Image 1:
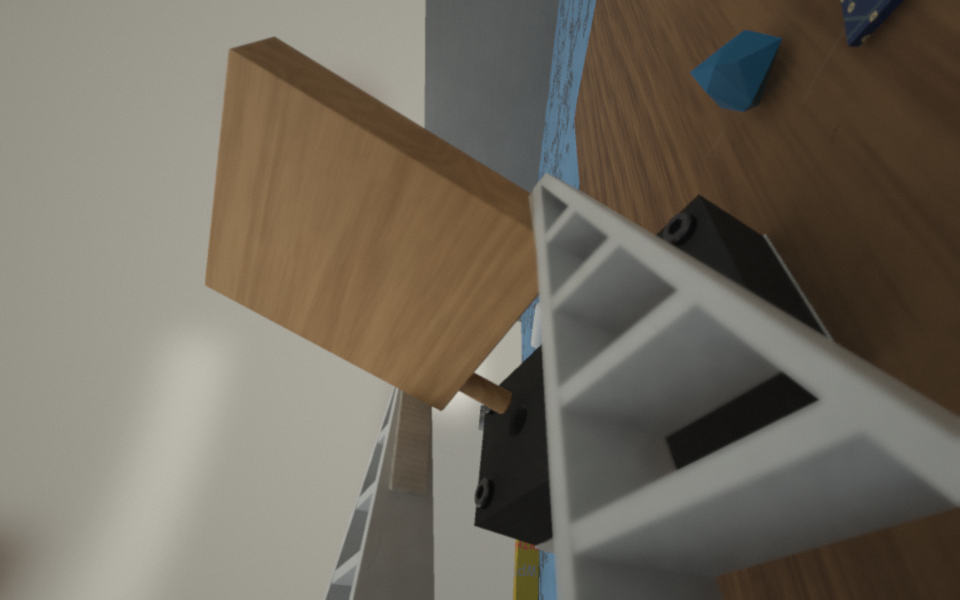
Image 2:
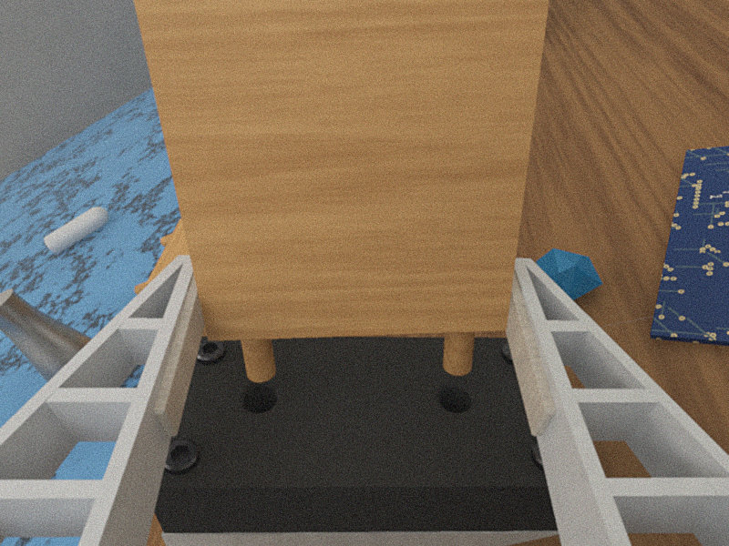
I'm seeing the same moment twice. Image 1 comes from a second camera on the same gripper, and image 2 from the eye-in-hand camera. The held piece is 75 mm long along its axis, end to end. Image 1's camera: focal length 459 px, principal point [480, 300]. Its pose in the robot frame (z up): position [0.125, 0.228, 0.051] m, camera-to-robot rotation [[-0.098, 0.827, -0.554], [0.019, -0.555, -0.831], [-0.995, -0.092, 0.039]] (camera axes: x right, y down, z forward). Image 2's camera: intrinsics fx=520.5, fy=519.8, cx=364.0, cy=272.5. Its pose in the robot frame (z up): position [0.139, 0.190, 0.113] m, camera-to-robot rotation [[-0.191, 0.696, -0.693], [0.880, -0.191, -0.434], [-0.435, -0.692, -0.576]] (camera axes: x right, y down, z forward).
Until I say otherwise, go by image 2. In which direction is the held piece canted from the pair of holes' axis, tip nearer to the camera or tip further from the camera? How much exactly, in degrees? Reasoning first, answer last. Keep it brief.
Tip at [359, 371]
50 mm back along its center line: [348, 126]
If it were straight, that would be at [366, 146]
The difference has a component of 23.8 px further from the camera
At about 2.83 px/mm, that's 23.8 / 2.83 = 8.4 mm
Its tail end leans asin(8.4 / 50) = 10° that way, so its tip points nearer to the camera
=> 10 degrees nearer
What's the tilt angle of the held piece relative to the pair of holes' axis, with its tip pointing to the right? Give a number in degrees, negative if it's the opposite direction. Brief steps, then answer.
Tip at [359, 371]
50 mm back along its center line: [348, 126]
If it were straight, that would be at [366, 146]
The difference has a component of 18.3 px to the left
At about 6.6 px/mm, that's 18.3 / 6.6 = 2.8 mm
Its tail end leans asin(2.8 / 50) = 3° that way, so its tip points to the right
=> 3
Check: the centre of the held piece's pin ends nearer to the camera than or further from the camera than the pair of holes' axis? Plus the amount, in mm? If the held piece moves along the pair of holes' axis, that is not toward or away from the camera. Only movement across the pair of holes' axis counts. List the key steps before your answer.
Image 2: tip at [359, 371], pair of holes at [358, 397]
Image 1: tip at [552, 358], pair of holes at [568, 378]
Let g be the gap along the axis, d the offset away from image 2's camera, and s the offset to the right in image 2
s ≈ 0.1 mm
In image 2 it looks 5.1 mm out along the axis: 0.61 g + 0.8 d = 5.1
In image 1 it looks 4.7 mm out along the axis: 0.87 g + 0.34 d - 0.36 s = 4.7
Solving: g = 4.2 mm, d = 3.2 mm
=> 3.2 mm further
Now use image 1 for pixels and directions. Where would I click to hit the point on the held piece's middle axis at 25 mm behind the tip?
[452, 302]
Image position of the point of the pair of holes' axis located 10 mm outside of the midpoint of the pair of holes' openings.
[529, 360]
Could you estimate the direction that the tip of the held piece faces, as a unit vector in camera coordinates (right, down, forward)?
[0.86, 0.49, 0.12]
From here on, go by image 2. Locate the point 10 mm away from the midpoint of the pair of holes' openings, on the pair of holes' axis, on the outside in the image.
[359, 365]
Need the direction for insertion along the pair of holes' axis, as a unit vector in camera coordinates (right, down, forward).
[-0.02, 0.77, 0.63]
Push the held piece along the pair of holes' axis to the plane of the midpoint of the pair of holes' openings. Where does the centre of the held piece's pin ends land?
[359, 384]
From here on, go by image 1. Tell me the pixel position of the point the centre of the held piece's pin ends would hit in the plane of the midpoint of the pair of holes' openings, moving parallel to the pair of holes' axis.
[568, 366]
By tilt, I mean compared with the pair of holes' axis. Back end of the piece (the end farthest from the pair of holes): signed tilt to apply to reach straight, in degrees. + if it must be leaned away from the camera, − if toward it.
-9°
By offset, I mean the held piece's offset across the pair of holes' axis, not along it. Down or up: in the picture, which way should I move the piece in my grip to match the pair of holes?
down
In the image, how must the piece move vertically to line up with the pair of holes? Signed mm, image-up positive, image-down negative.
-2.4 mm
